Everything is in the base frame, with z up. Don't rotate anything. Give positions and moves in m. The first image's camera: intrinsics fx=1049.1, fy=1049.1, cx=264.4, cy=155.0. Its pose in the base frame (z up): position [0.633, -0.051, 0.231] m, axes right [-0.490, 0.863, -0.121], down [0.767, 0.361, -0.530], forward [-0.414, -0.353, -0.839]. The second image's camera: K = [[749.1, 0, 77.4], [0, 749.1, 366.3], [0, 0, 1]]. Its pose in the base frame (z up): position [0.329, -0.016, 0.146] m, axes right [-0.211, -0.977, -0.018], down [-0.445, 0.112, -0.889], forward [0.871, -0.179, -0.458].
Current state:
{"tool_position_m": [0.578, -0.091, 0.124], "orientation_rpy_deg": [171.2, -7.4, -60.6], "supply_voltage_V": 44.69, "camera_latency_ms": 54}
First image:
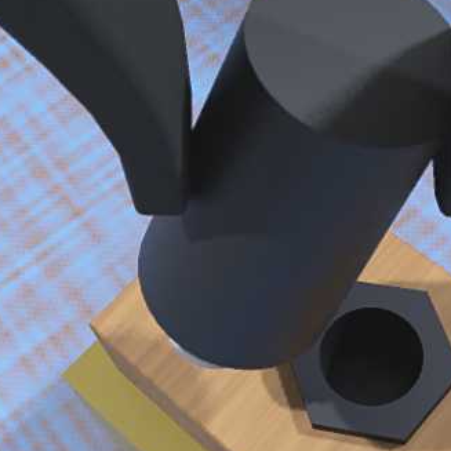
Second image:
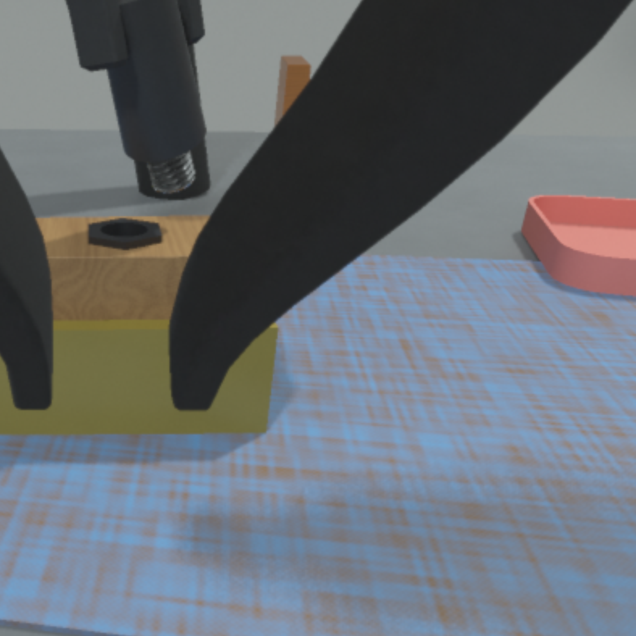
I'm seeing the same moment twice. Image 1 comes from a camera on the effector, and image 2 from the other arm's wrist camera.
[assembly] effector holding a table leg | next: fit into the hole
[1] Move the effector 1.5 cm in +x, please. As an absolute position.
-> [0.593, -0.091, 0.124]
